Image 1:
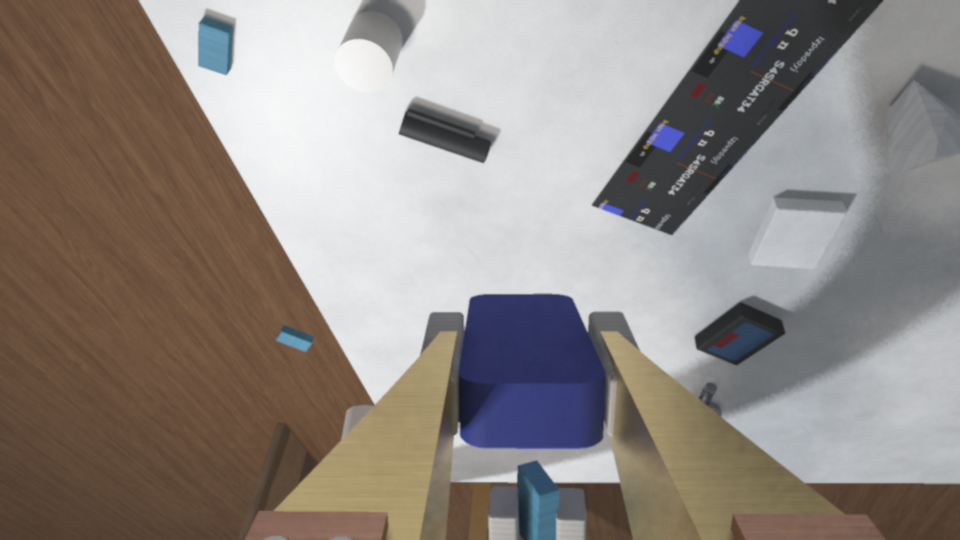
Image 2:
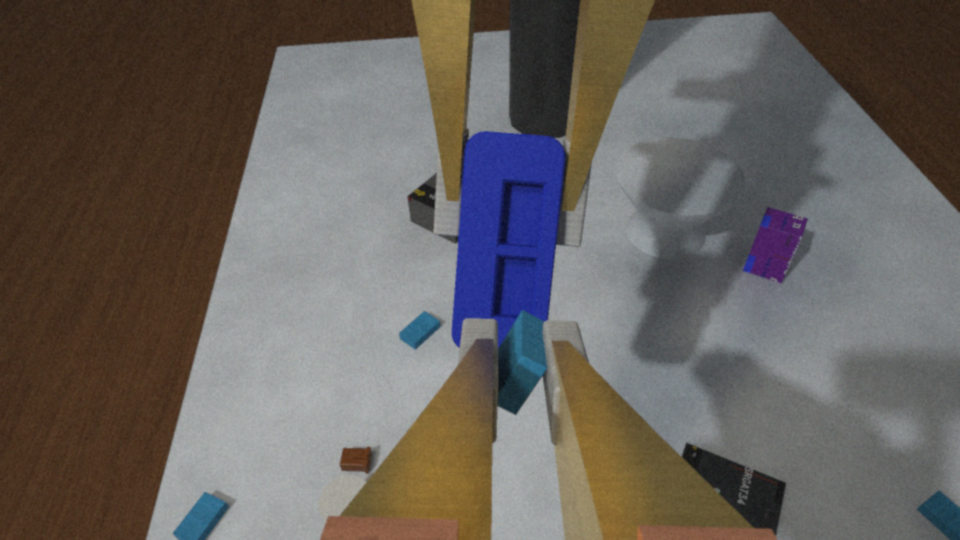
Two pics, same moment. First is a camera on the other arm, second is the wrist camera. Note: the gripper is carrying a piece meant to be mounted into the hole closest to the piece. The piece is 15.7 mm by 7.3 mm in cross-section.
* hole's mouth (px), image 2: x=514, y=288
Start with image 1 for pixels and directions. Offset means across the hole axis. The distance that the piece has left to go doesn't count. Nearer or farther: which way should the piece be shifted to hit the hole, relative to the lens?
Nearer
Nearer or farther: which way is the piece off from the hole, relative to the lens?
Farther
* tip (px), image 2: x=519, y=336
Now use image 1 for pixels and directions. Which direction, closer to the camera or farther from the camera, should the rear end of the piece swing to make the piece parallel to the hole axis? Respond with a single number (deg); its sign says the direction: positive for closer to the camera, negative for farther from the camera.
9
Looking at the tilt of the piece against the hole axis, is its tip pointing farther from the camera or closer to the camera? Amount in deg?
closer, 9°
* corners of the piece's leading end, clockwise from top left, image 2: x=522, y=309, x=544, y=321, x=517, y=363, x=495, y=352
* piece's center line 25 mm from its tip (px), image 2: x=518, y=381
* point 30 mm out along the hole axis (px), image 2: x=516, y=311
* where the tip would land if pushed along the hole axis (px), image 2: x=517, y=302
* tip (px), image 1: x=538, y=476
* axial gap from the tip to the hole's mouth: 40.3 mm
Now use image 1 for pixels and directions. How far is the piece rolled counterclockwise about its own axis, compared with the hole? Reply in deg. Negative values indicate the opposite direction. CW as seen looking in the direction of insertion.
-24
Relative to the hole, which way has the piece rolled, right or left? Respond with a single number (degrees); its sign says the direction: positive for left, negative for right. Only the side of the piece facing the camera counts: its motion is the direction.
-24
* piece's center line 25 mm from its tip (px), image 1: x=535, y=535
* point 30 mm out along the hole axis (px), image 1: x=535, y=455
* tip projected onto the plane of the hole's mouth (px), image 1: x=539, y=359
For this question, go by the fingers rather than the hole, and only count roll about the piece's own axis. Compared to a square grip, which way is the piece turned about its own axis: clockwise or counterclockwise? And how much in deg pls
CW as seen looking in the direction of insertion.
clockwise, 28°
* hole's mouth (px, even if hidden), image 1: x=536, y=365
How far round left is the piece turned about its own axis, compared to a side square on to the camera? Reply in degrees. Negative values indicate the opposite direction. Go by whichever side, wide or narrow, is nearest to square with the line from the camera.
-29
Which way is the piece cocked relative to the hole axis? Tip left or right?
right
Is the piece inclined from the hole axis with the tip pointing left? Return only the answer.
no
